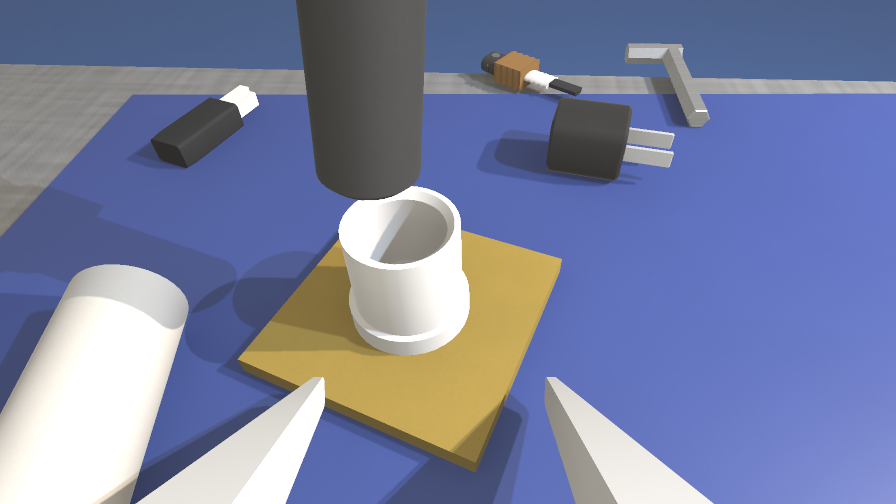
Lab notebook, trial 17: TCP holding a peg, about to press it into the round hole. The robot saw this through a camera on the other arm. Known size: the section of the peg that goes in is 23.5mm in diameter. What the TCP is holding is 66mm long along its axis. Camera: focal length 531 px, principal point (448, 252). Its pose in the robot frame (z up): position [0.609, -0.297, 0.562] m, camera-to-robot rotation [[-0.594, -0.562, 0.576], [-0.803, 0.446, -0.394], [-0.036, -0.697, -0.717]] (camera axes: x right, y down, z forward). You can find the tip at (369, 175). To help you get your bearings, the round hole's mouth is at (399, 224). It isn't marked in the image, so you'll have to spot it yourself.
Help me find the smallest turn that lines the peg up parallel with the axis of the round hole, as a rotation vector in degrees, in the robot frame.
[-7, 0, 0]
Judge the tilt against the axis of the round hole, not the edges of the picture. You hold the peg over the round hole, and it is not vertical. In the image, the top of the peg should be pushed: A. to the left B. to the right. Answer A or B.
A
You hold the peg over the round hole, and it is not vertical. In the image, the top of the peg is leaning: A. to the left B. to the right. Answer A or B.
B
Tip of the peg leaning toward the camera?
Yes
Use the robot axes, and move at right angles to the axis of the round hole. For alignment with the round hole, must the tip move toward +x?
Yes
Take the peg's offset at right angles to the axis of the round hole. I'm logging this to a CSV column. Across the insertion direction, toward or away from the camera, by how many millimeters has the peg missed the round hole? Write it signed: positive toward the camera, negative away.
4.6
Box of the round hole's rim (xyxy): [352, 194, 447, 258]
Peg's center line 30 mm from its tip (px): (364, 43)
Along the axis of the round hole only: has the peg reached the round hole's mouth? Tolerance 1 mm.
No
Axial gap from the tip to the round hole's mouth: 20.5 mm
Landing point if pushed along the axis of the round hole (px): (380, 239)
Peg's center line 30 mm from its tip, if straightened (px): (346, 47)
